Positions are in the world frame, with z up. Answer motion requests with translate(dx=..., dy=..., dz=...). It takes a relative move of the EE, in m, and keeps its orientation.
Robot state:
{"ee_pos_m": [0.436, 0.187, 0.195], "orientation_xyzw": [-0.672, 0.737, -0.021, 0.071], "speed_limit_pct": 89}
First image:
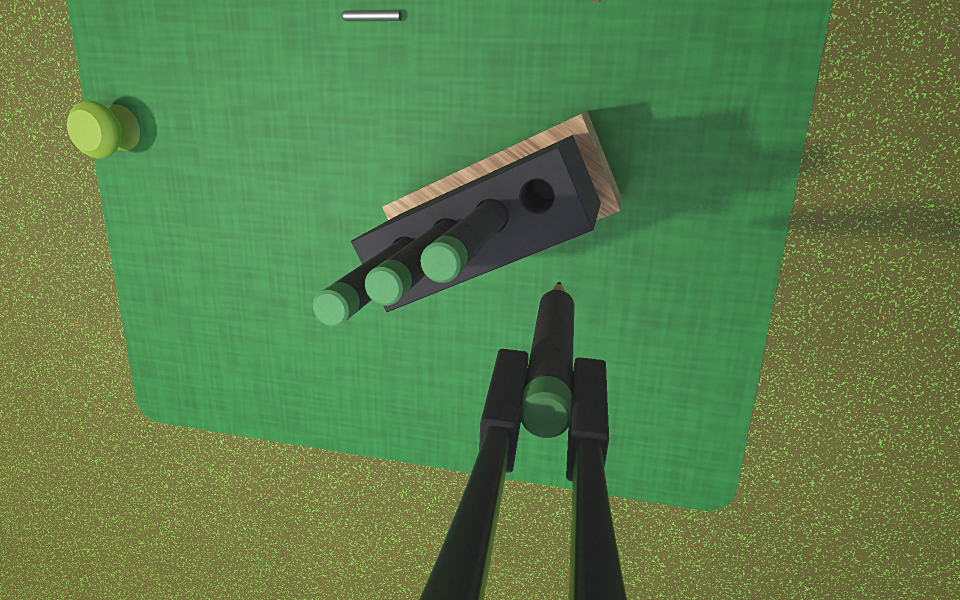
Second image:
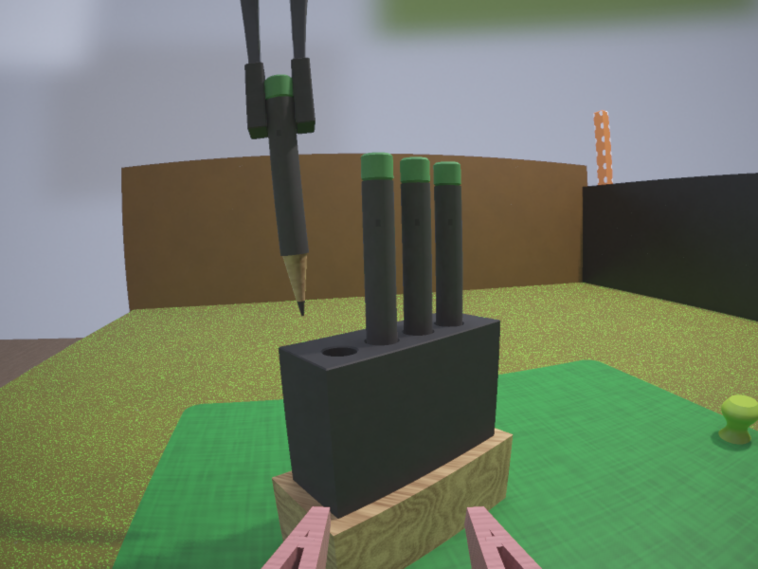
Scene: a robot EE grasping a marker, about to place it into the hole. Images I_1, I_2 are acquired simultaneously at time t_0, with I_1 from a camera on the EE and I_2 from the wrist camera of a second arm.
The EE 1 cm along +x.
translate(dx=0.010, dy=0.000, dz=0.000)
